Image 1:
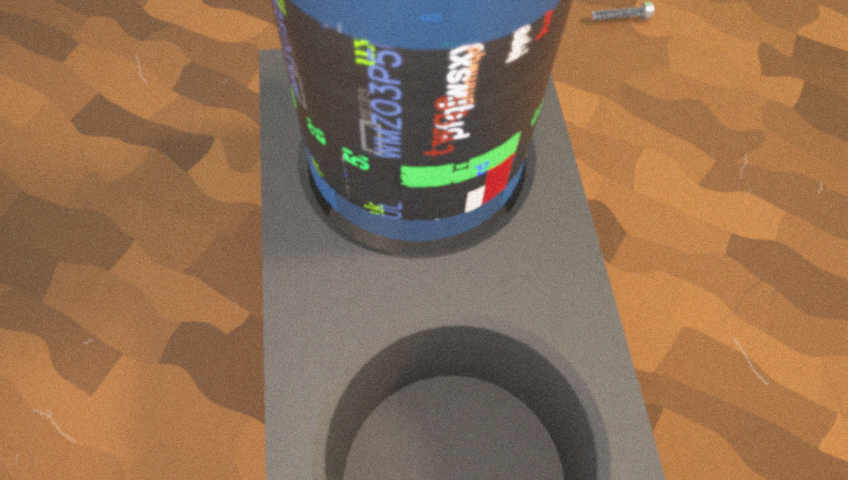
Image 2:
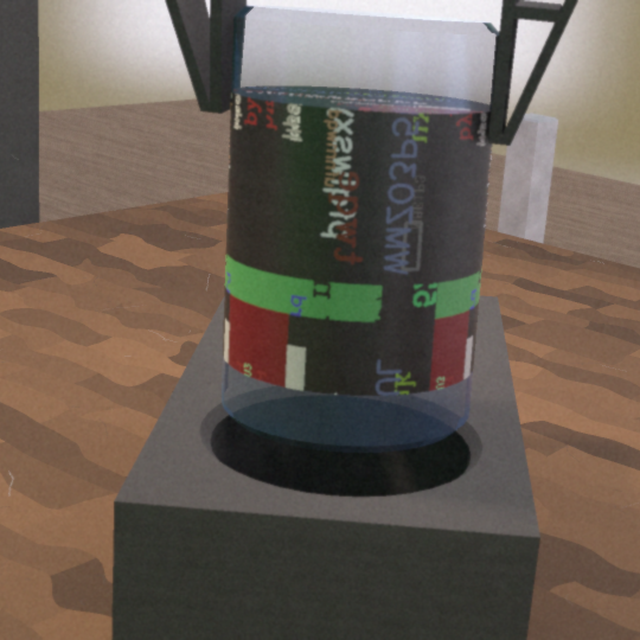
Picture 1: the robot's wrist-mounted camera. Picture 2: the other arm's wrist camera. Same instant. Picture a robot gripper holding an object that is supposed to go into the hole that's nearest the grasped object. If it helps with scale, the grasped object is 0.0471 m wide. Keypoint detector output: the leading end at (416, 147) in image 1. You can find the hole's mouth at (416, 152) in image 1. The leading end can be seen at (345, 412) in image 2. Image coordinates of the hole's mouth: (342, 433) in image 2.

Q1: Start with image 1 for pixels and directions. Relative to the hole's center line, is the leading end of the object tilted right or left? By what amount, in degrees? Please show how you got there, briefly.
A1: Leading end at (416, 147)
30 mm back along its center line: (419, 57)
If it were straight, that would be at (414, 49)
The difference has a component of 4.3 px right
At about 5.53 px/mm, that's 4.3 / 5.53 = 0.8 mm
Its back end leans asin(0.8 / 30) = 2° that way, so its leading end points left
Answer: left, 2°

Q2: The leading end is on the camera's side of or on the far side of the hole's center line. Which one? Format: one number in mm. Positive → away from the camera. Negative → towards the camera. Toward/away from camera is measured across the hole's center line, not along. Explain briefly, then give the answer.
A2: Image 1: leading end at (416, 147), hole at (416, 152)
Image 2: leading end at (345, 412), hole at (342, 433)
Let g be the gap along the axis, d the offset away from image 1's camera, and s the offset to the right in image 1
s ≈ -0.1 mm
In image 1 it looks 1.0 mm out along the axis: 0.58 g + 0.81 d = 1.0
In image 2 it looks 4.1 mm out along the axis: 0.92 g - 0.39 d + 0.06 s = 4.1
Solving: g = 3.8 mm, d = -1.5 mm
Answer: -1.5
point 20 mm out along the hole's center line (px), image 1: (416, 93)
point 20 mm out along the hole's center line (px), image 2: (349, 335)
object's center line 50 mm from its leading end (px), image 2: (361, 150)
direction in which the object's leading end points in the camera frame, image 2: [-0.07, 0.97, 0.25]
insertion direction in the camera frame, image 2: [-0.09, 0.95, 0.31]
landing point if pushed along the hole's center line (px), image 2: (344, 431)
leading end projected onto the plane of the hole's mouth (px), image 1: (416, 158)

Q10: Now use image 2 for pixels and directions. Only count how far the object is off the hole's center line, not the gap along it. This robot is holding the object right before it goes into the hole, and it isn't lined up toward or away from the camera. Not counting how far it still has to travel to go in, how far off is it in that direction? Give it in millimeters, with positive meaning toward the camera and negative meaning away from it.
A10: -1.4 mm

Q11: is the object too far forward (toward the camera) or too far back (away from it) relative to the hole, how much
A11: too far back, 1.4 mm
